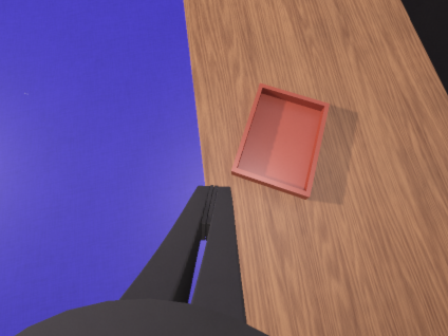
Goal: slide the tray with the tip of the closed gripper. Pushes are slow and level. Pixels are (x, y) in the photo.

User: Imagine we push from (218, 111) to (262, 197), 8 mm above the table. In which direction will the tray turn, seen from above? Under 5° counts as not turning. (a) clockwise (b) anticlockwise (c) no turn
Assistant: b
